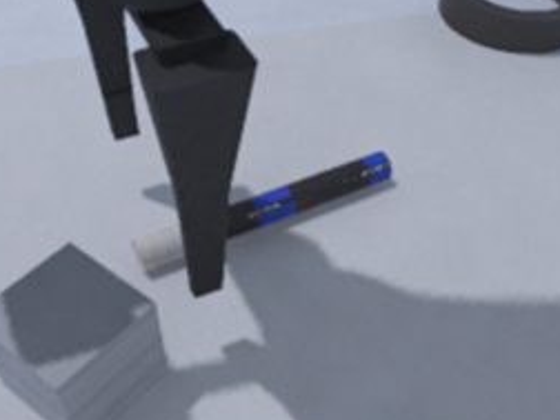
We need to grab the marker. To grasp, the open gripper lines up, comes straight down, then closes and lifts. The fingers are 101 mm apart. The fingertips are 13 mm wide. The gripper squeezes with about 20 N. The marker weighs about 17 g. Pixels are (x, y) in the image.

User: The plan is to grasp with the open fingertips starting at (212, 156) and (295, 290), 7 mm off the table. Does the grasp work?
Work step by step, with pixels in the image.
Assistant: Way in: clear.
The fingers overlap it by 9 mm from their tips.
Width at the pads: 16 mm
Once gripped, the pads press on it head-on.
Weight: about 17 g
Center of mass: (267, 207), 11 mm horizontally from the middle of where it's gripped
The pads can hold that.
Answer: Yes
